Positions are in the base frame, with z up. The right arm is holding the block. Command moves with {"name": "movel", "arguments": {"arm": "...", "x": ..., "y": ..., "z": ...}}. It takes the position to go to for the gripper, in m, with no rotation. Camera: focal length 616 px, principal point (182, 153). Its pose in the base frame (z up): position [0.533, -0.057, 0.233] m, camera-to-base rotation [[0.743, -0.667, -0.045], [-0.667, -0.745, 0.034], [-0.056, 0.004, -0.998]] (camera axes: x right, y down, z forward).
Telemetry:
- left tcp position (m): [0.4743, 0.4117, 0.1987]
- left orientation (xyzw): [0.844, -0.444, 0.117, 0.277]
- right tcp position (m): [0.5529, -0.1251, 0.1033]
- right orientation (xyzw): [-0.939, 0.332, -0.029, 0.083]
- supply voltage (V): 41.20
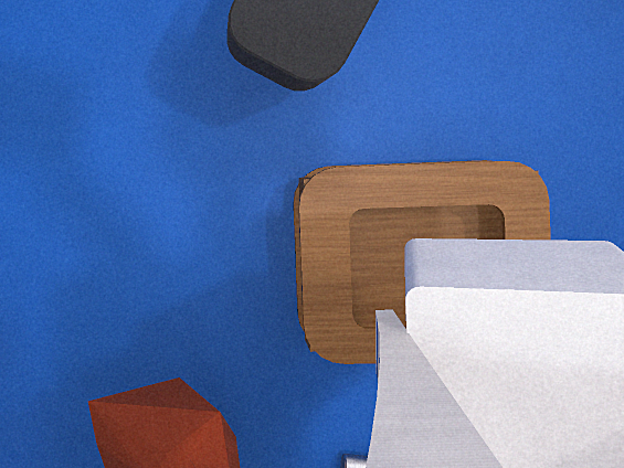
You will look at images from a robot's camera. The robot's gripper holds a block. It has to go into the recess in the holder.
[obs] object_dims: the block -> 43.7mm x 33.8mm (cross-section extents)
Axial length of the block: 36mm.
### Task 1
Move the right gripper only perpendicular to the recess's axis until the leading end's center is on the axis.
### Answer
{"name": "movel", "arguments": {"arm": "right", "x": 0.5527, "y": -0.1241, "z": 0.1033}}

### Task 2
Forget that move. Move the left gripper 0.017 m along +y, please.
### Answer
{"name": "movel", "arguments": {"arm": "left", "x": 0.4743, "y": 0.4287, "z": 0.1987}}

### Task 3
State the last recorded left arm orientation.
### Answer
[0.844, -0.444, 0.117, 0.277]
